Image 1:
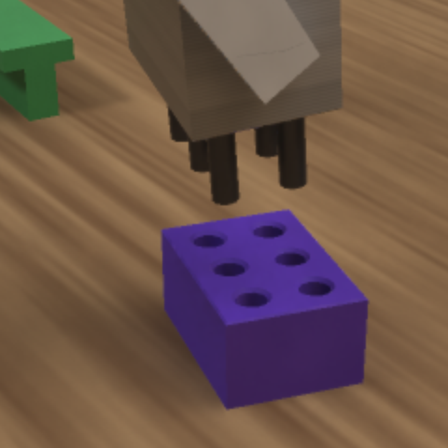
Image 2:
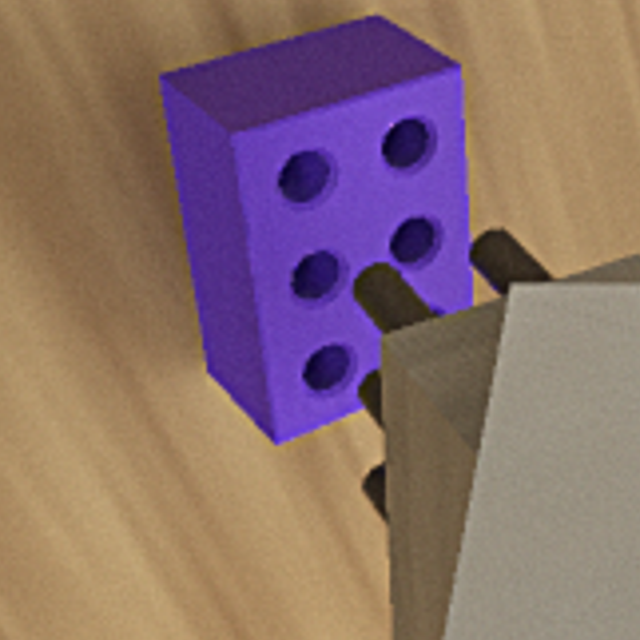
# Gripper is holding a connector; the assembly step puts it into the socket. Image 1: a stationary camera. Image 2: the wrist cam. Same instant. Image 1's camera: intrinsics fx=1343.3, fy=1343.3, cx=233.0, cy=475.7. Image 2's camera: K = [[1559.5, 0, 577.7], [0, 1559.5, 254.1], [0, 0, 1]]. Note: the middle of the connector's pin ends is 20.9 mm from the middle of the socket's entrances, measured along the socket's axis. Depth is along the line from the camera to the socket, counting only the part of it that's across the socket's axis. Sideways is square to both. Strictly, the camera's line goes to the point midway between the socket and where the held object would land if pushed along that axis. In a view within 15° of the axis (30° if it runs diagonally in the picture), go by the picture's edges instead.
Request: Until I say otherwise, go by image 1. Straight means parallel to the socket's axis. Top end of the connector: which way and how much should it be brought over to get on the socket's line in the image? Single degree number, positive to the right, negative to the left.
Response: 4°
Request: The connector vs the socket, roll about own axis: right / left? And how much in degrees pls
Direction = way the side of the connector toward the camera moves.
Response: Left, 1°
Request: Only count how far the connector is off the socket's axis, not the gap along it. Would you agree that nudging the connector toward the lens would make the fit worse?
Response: Yes
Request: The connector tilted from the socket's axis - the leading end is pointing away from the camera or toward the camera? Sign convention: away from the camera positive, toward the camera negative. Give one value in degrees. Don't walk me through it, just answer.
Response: +5
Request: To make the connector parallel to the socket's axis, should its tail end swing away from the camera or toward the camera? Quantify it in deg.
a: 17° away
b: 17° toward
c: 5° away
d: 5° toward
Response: c
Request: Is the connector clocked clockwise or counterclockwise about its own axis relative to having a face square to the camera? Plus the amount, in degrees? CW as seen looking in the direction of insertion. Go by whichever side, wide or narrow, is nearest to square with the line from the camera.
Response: Counterclockwise, 17°
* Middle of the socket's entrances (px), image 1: x=260, y=261
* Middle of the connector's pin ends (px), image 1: x=236, y=158
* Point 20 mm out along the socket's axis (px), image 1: x=260, y=159
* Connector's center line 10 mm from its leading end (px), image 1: x=232, y=104
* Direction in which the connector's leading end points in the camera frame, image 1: [0.07, 0.74, 0.66]
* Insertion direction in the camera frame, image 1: [0.00, 0.80, 0.60]
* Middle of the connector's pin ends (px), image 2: x=435, y=367
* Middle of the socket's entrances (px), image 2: x=368, y=260
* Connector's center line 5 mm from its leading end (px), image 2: x=459, y=396
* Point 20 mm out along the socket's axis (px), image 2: x=469, y=345
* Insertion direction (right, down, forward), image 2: [-0.60, -0.42, 0.69]
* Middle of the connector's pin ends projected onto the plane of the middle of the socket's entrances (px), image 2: x=331, y=275
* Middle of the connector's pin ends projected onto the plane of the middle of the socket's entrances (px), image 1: x=236, y=266
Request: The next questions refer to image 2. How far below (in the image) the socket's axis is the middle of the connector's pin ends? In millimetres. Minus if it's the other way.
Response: +4
